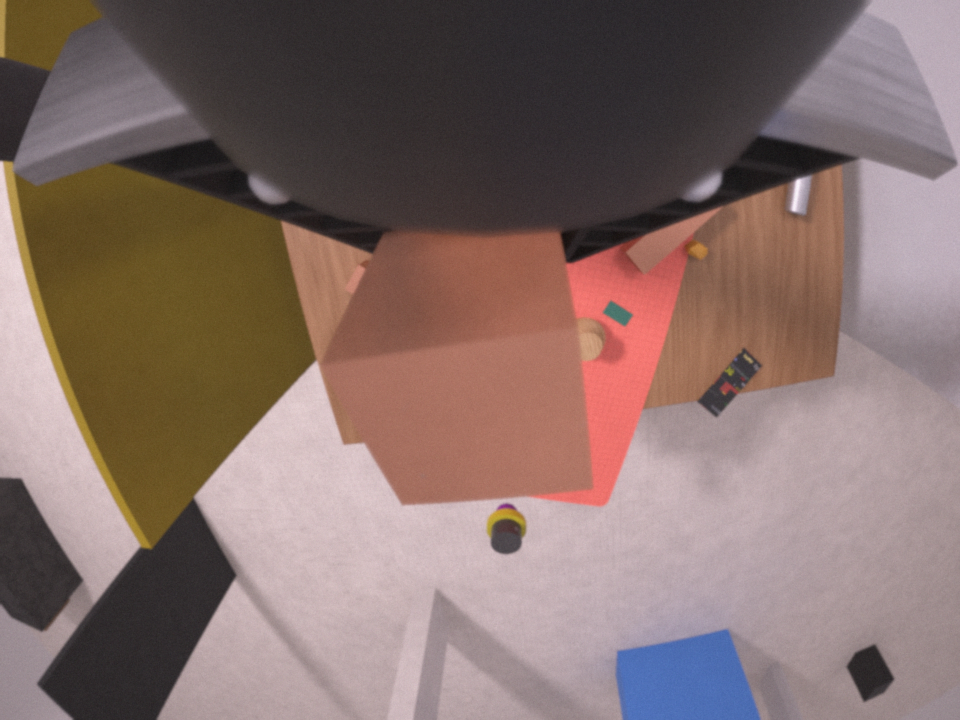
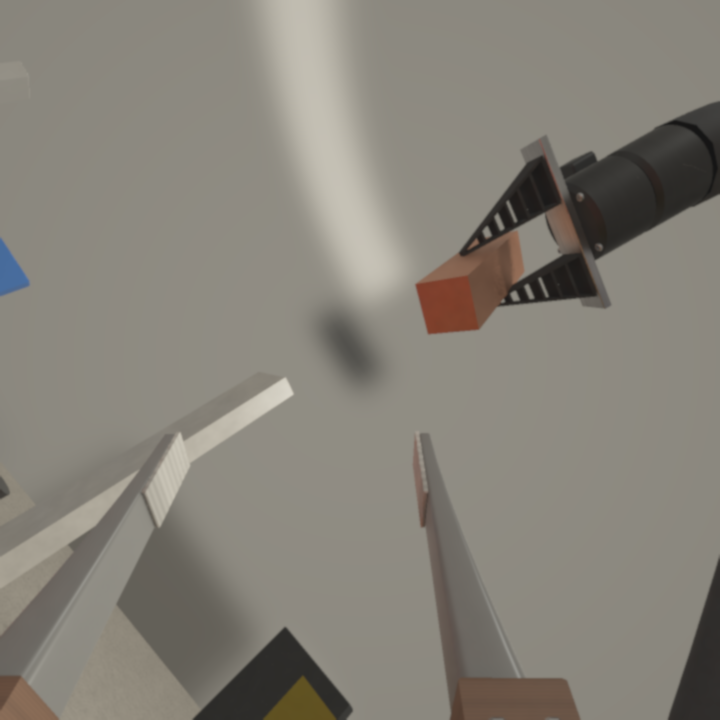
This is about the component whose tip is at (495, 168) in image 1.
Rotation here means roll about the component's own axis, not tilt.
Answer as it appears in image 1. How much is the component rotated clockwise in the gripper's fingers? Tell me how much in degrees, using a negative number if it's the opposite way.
-12
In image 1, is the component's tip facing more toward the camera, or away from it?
away
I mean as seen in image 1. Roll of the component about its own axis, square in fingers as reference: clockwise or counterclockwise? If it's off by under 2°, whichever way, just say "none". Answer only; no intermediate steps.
counterclockwise
